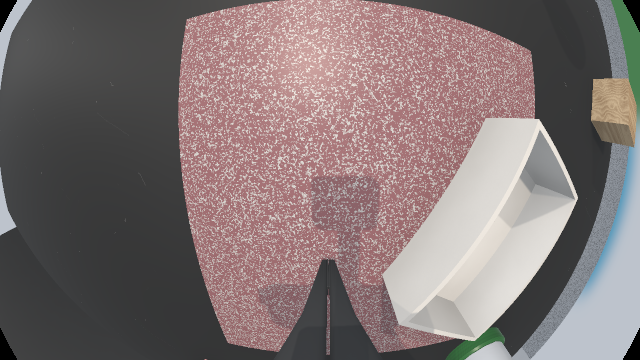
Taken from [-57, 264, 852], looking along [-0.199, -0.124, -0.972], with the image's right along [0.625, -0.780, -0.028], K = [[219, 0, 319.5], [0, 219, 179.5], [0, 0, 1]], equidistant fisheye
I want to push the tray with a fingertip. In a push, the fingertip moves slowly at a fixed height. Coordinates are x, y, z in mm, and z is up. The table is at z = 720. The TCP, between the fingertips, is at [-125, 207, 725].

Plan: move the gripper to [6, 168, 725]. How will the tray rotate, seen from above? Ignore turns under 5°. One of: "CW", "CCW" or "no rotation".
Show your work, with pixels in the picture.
The push goes from [328, 262] to [487, 155].
In the picture, it goes mostly right.
The center of mass is at [488, 236]. Projected to the push's height, it's at [478, 229].
The push's line passes above the center of mass.
Pushing right, above the center of mass, turns it clockwise.
Answer: CW
